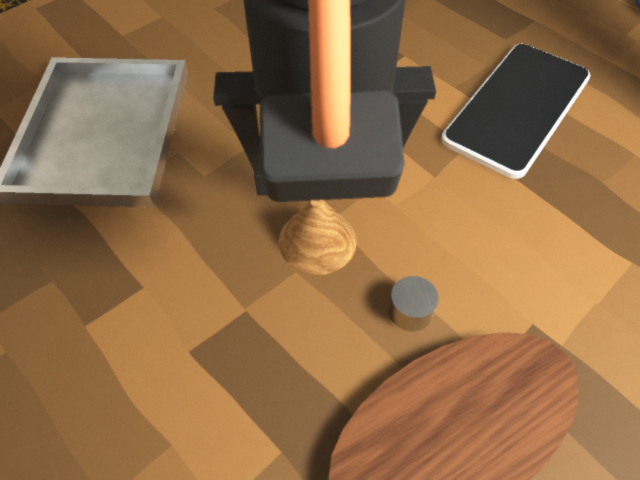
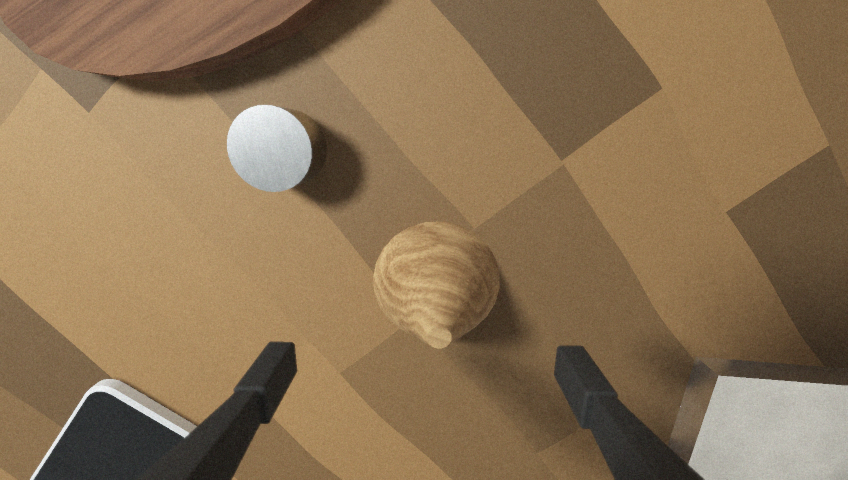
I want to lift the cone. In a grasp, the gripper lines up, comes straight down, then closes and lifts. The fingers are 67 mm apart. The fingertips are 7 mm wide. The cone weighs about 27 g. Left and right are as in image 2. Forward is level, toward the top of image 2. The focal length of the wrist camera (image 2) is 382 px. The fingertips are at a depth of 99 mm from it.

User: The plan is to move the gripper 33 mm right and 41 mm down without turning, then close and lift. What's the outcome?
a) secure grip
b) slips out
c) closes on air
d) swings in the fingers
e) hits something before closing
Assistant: e

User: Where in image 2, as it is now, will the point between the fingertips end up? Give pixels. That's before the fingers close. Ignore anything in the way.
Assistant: (518, 293)

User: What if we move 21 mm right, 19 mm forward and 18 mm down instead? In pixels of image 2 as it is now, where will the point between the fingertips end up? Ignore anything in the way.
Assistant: (496, 267)

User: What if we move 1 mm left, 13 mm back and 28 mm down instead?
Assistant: (421, 346)
